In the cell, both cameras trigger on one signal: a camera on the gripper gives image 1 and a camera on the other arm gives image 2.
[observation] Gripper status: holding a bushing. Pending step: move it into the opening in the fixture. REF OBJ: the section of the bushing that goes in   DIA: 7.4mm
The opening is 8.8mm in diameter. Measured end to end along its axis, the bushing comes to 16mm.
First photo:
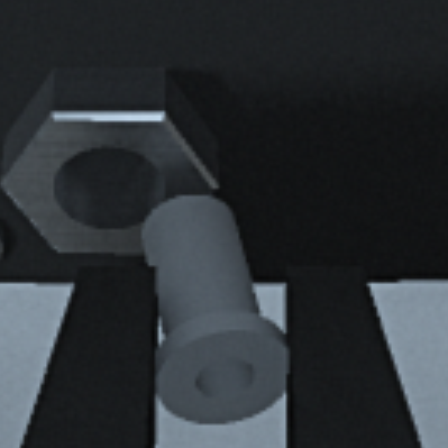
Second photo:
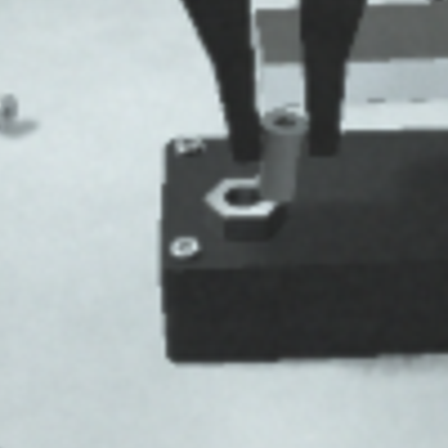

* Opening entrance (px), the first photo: (109, 189)
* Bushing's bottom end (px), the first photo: (188, 229)
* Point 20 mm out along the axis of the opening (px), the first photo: (103, 375)
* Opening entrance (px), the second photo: (244, 196)
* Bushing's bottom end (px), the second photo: (275, 193)
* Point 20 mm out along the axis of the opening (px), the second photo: (241, 110)
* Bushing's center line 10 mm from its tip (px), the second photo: (281, 150)
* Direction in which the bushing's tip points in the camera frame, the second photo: [-0.14, 0.88, 0.46]
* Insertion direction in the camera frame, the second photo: [0.00, 0.87, 0.49]
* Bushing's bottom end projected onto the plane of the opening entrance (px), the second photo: (275, 201)
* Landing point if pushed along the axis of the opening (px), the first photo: (188, 213)
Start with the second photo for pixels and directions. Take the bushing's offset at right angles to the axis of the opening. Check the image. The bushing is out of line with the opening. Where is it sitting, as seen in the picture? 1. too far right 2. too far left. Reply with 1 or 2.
1
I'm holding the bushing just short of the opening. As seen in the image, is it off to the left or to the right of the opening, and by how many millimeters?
To the right, 6 mm
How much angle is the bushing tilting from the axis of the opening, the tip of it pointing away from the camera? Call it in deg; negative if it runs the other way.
-1
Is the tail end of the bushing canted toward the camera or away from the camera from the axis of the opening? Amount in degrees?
1° away
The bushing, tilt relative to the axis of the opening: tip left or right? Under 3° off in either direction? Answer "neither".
Left
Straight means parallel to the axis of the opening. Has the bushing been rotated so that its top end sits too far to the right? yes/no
yes
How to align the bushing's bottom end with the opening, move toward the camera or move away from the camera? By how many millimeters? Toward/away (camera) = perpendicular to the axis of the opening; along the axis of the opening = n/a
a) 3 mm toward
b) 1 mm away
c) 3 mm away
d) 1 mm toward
c
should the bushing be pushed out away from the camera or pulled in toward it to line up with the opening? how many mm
pushed out away from the camera, 3 mm
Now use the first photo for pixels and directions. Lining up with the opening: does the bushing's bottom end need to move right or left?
Left
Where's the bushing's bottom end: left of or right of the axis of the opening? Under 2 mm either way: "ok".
Right
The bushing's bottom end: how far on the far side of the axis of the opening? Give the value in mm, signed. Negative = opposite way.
3
